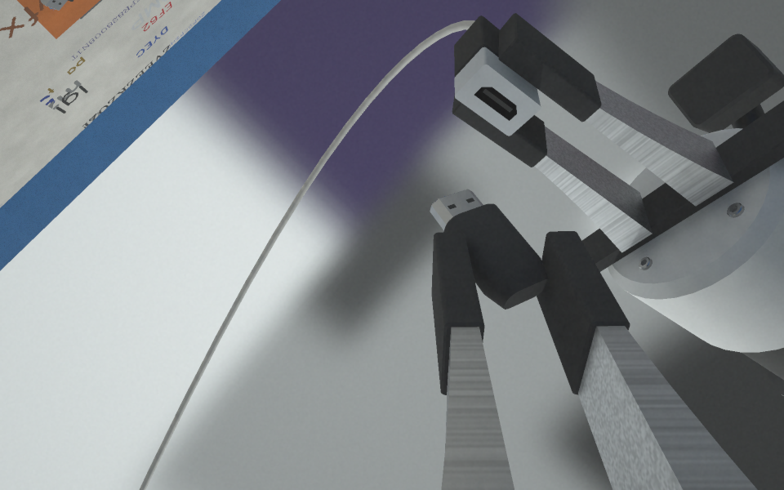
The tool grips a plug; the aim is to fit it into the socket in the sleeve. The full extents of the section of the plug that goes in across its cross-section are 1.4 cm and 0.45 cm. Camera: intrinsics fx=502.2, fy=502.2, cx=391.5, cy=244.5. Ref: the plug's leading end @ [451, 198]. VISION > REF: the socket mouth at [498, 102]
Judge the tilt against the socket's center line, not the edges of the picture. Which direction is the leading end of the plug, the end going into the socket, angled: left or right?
left

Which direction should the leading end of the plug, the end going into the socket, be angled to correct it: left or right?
right

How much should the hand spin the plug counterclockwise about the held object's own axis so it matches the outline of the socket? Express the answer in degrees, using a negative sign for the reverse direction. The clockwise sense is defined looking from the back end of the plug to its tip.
-30

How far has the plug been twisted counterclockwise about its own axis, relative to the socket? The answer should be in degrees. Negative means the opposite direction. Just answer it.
30

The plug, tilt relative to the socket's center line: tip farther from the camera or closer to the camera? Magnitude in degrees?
Closer, 12°

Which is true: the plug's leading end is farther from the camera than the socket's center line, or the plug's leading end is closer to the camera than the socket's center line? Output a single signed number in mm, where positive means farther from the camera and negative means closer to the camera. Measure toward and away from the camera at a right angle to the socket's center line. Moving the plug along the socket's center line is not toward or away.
12.2

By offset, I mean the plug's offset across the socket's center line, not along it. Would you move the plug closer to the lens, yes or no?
Yes
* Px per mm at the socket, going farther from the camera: 2.9
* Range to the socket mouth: 15.9 cm
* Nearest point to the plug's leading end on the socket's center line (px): [504, 160]
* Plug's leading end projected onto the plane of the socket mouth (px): [451, 139]
